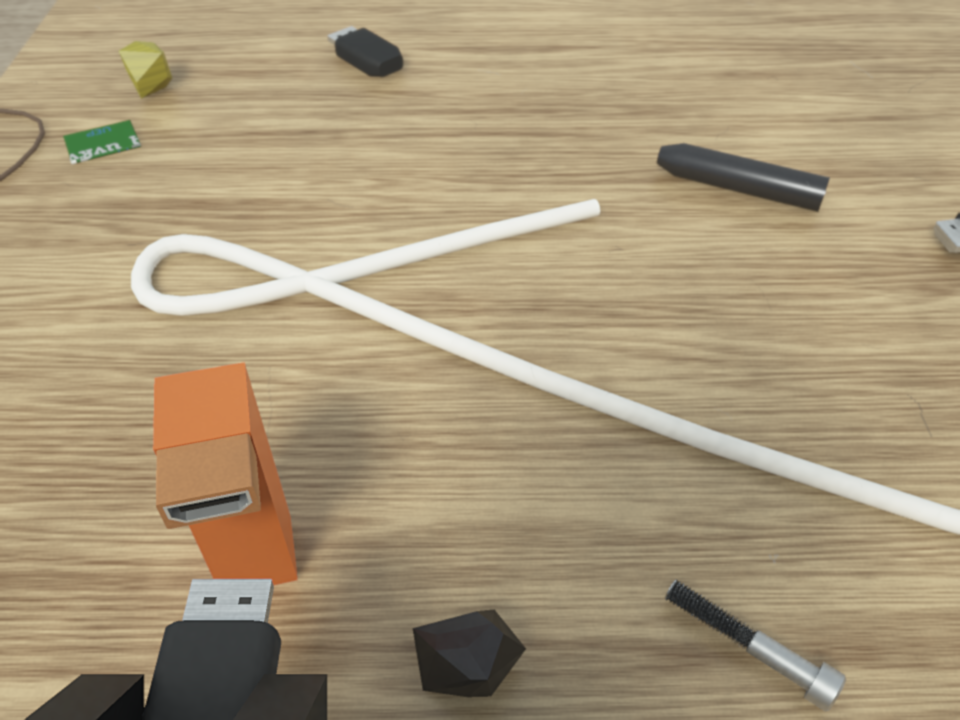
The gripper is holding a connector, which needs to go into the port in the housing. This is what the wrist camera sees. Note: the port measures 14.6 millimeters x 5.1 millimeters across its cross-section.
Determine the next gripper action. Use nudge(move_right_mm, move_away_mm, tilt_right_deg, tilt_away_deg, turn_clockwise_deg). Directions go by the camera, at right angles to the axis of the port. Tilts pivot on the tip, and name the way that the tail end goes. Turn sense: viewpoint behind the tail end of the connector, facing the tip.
nudge(-3.8, 1.0, 13, -3, 0)
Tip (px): (234, 584)
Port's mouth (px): (209, 507)
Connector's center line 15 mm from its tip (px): (217, 666)
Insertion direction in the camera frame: [-0.24, -0.71, 0.66]
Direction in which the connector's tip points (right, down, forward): [0.00, -0.74, 0.67]
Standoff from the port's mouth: 17.7 mm
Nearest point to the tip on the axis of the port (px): (212, 589)
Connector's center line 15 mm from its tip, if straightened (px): (239, 663)
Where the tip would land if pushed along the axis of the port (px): (230, 503)
